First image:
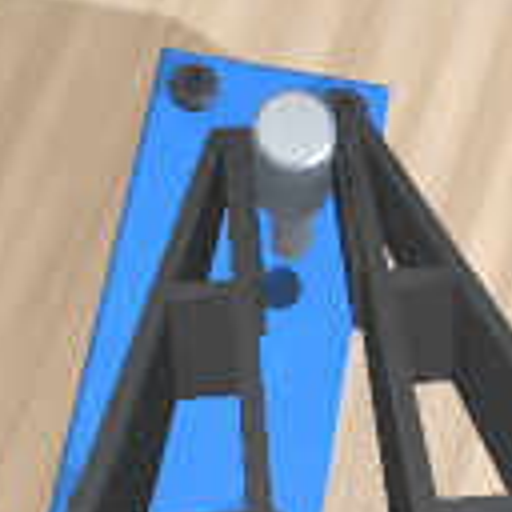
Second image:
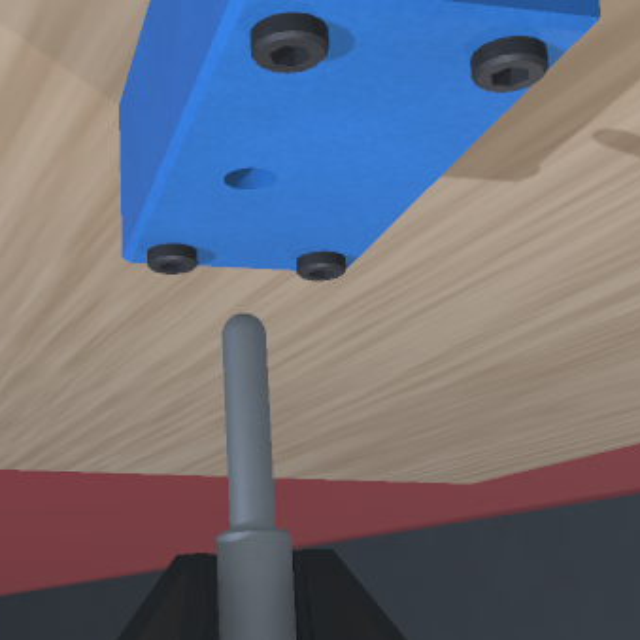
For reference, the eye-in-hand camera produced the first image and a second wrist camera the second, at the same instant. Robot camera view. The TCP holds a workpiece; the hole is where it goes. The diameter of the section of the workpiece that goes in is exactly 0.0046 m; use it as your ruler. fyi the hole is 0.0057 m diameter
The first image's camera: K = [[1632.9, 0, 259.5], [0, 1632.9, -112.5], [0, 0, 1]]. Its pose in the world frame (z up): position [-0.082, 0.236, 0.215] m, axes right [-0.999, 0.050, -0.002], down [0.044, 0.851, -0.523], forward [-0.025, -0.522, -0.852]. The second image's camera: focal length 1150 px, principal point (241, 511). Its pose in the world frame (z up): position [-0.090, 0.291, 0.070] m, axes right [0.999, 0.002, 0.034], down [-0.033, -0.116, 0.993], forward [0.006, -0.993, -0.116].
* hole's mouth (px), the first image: (277, 287)
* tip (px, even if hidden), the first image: (290, 245)
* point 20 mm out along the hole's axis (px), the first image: (279, 230)
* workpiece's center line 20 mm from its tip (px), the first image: (291, 195)
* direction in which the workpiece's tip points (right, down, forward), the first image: [0.01, 0.45, 0.89]
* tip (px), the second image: (242, 314)
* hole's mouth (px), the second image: (250, 178)
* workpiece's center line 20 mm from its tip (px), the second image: (251, 502)
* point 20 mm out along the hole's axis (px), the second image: (256, 363)
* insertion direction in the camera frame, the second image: [-0.03, -0.99, 0.12]
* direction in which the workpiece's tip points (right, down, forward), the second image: [-0.04, -0.98, 0.20]
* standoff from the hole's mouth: 14.7 mm
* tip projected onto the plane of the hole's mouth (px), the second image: (238, 179)
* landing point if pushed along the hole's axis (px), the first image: (288, 286)
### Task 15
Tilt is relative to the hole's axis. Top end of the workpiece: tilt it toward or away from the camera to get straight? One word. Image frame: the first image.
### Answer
away
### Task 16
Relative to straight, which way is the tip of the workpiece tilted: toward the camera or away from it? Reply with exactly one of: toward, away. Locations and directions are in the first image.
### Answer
away
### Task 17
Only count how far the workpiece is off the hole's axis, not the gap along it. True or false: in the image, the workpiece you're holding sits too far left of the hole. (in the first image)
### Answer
False
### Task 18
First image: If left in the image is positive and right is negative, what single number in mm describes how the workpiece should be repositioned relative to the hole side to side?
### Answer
+1.3 mm
